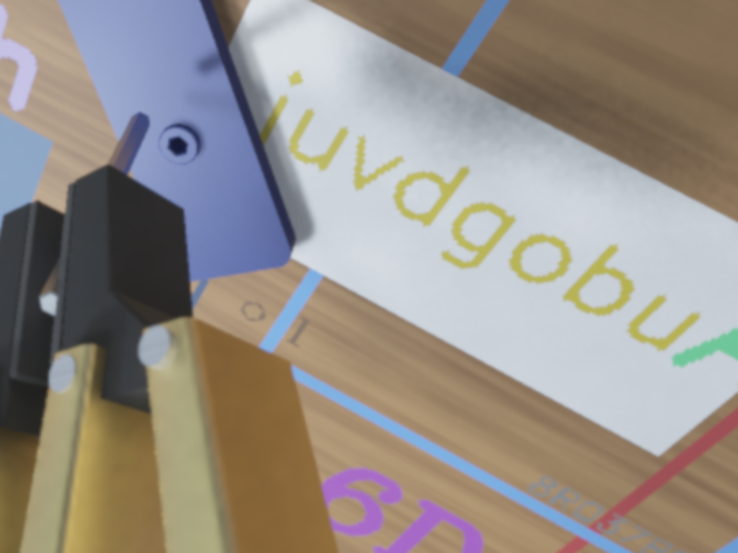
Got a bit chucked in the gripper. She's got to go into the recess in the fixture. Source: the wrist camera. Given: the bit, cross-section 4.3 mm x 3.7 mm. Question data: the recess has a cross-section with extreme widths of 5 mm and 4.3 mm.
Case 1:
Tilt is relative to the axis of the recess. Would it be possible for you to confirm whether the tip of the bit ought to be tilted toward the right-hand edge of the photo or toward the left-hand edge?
It ought to be tilted toward the right-hand edge.

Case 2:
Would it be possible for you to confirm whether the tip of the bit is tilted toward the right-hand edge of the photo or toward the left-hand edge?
It is tilted toward the left-hand edge.

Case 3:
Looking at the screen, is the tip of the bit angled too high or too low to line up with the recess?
Too high

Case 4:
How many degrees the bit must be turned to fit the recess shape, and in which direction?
12° clockwise

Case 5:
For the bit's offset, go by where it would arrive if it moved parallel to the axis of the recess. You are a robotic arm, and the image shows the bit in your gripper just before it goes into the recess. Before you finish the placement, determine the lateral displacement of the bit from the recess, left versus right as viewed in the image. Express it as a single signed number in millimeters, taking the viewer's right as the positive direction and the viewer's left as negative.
-3.8 mm

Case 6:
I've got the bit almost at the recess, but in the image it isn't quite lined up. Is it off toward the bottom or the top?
top
